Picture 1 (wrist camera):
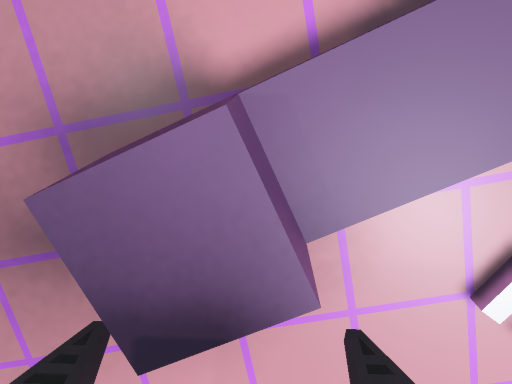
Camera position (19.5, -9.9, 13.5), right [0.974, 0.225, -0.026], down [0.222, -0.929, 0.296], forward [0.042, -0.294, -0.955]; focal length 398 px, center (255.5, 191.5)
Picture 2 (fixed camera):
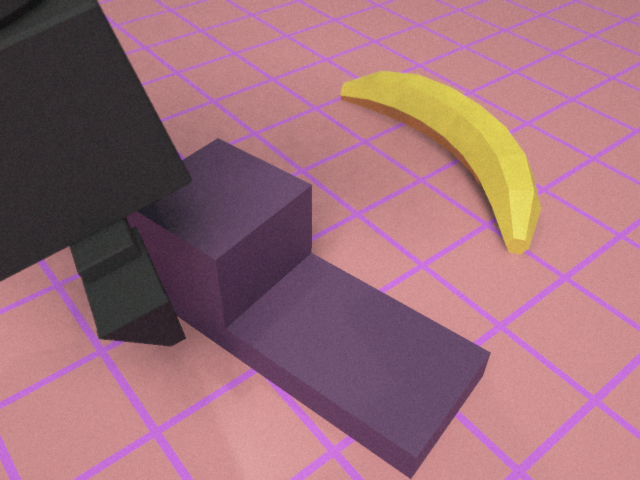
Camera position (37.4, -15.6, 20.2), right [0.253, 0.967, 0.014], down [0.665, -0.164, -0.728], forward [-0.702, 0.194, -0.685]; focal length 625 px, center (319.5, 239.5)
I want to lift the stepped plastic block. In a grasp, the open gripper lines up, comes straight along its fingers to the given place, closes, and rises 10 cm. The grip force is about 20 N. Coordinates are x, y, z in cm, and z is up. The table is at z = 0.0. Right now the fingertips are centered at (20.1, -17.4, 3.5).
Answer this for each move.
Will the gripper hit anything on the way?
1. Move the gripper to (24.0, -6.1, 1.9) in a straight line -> Yes.
